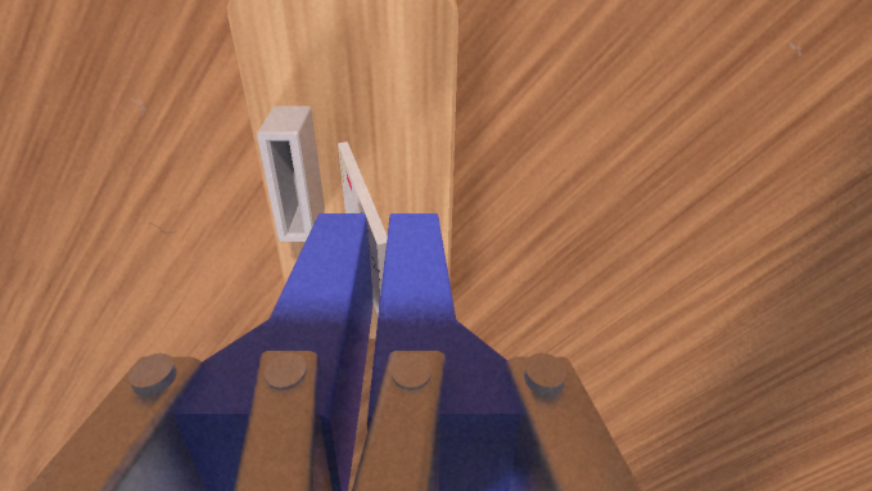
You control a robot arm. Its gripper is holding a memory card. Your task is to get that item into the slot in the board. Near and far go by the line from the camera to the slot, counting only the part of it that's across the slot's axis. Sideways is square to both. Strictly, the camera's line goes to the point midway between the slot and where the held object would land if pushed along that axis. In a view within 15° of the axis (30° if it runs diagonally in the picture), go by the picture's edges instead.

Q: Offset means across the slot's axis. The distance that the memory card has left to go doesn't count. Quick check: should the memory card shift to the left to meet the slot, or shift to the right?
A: It should shift to the left.

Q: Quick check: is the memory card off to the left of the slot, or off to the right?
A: It's off to the right.

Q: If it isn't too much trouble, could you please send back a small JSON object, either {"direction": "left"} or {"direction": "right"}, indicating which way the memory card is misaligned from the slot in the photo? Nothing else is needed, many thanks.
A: {"direction": "right"}

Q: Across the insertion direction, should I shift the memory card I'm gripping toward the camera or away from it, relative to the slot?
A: I should shift it away from the camera.

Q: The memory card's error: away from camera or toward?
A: Toward the camera.

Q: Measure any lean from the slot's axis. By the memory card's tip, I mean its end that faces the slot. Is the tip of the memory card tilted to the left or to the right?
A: The tip is tilted to the left.

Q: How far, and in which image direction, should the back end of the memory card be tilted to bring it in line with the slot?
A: 20° to the left
